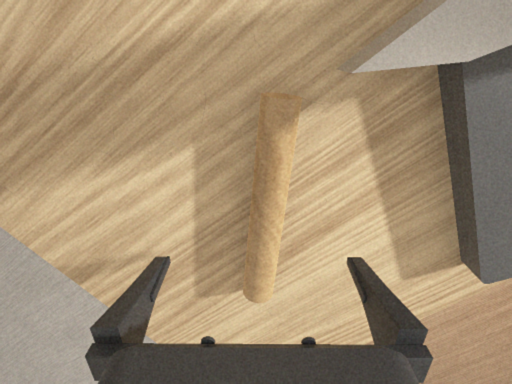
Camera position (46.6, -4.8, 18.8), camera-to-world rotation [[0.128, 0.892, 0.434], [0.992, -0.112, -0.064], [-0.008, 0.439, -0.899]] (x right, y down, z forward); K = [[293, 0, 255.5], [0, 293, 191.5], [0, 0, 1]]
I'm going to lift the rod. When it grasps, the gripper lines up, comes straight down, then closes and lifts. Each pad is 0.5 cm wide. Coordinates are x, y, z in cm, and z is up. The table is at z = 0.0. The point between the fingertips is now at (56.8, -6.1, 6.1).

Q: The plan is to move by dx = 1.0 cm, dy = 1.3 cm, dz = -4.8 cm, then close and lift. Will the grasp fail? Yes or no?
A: No

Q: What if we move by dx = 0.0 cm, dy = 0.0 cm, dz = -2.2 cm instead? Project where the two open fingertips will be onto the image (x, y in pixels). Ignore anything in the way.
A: (180, 235) and (336, 236)

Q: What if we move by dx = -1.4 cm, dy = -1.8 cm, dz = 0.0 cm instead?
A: (131, 240) and (313, 241)

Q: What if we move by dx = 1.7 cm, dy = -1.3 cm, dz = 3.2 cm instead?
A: (134, 333) and (336, 334)

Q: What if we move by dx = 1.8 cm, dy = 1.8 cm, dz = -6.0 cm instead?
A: (222, 224) and (349, 225)

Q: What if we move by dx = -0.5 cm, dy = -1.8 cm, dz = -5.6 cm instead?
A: (165, 205) and (299, 206)

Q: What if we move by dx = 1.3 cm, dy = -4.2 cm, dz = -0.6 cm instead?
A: (109, 277) and (271, 277)

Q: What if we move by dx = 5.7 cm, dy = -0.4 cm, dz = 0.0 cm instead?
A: (187, 330) and (339, 331)

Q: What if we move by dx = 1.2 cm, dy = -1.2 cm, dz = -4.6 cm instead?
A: (176, 231) and (312, 232)
